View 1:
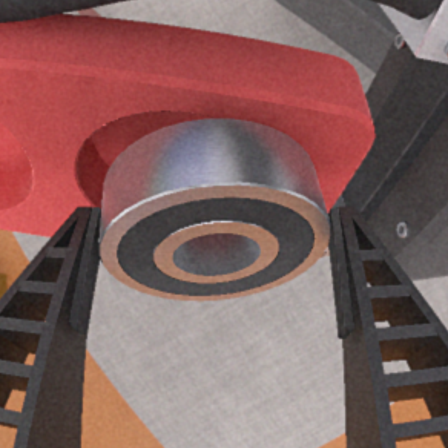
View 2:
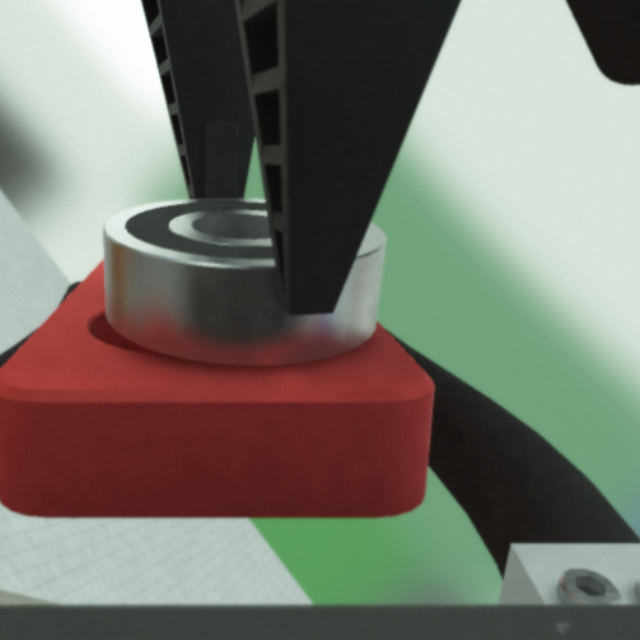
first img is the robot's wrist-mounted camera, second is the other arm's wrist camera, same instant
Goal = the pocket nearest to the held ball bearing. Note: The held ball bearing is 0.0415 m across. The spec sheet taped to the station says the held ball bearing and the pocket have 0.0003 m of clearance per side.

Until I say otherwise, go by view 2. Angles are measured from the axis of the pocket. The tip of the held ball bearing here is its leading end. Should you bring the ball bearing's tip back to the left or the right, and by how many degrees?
The right, 2°
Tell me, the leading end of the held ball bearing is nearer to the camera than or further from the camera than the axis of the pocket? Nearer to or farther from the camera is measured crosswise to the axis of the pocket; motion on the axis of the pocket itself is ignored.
Nearer
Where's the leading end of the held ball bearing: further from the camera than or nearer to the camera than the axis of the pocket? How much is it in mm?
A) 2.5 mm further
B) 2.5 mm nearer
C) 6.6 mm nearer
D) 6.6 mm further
C
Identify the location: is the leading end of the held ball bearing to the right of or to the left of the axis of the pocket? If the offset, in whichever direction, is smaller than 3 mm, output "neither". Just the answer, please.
Right
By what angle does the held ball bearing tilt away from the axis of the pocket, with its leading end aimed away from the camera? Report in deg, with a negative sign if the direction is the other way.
7
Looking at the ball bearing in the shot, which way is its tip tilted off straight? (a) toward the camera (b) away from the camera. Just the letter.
b
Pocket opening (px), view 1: (176, 188)
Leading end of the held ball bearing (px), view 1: (210, 196)
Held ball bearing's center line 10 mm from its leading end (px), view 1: (215, 241)
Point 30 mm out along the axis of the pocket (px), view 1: (162, 330)
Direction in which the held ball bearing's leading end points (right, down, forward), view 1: [-0.13, -0.79, 0.60]
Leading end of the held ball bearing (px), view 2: (240, 308)
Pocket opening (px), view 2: (217, 320)
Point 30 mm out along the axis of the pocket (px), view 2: (217, 132)
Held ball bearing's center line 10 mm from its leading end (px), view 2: (243, 246)
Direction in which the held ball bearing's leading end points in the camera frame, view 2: [-0.03, 0.93, 0.36]
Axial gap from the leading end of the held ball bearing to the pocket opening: 3.6 mm
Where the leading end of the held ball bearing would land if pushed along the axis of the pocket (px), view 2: (240, 330)
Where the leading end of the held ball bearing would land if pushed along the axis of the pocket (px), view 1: (211, 182)
